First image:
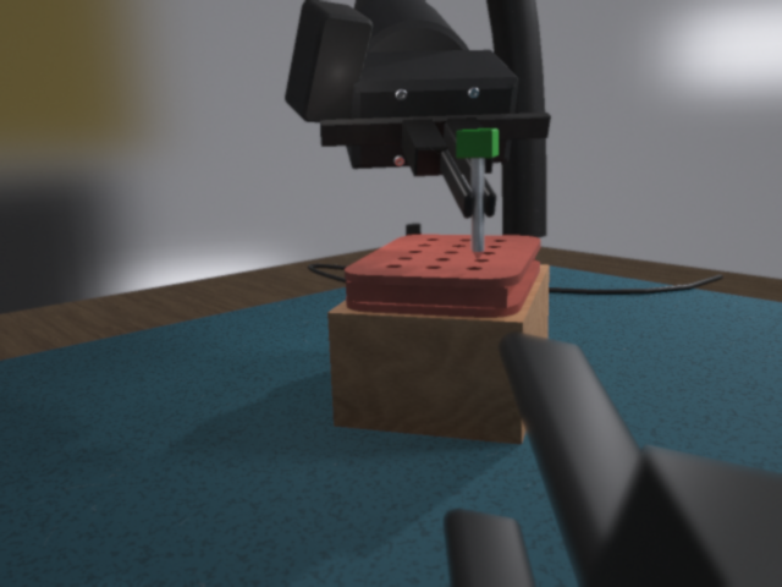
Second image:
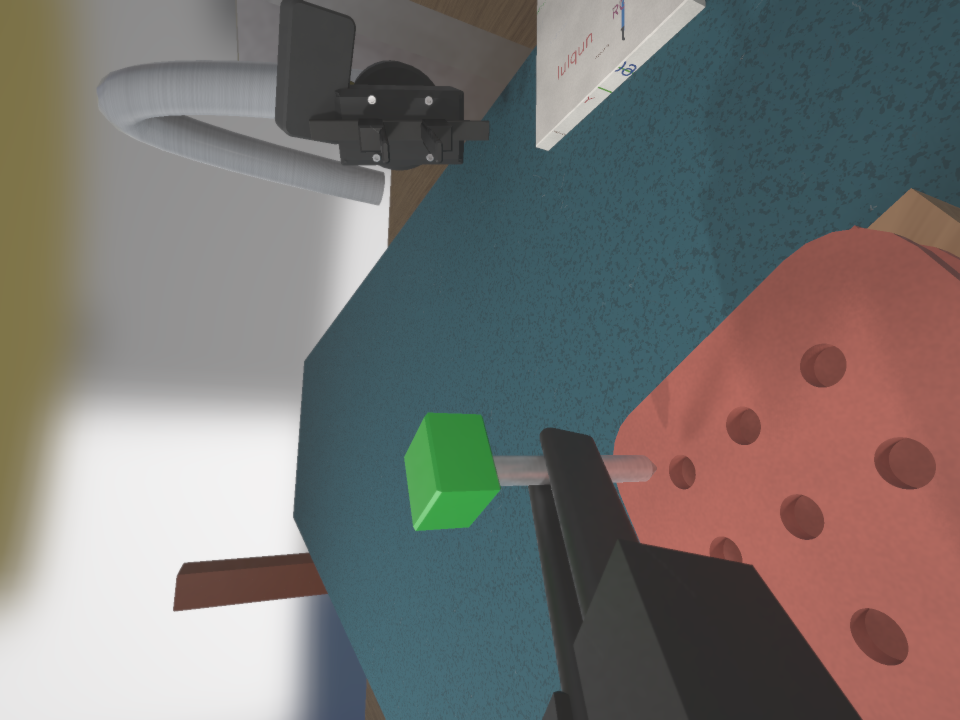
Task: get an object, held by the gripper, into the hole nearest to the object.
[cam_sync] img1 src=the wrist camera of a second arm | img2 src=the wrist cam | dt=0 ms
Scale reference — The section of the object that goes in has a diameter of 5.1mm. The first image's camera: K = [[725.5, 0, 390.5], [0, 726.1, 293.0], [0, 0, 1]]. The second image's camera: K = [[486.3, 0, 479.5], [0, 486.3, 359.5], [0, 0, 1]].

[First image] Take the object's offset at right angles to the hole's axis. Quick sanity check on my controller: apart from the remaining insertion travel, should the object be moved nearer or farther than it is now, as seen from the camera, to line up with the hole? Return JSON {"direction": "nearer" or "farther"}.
{"direction": "farther"}
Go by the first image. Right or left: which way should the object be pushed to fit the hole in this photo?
It should be pushed to the left.
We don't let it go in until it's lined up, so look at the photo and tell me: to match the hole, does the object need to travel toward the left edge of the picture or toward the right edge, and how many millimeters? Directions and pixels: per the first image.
Toward the left edge, 1.5 mm
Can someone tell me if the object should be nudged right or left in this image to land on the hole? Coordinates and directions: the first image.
It should be nudged left.
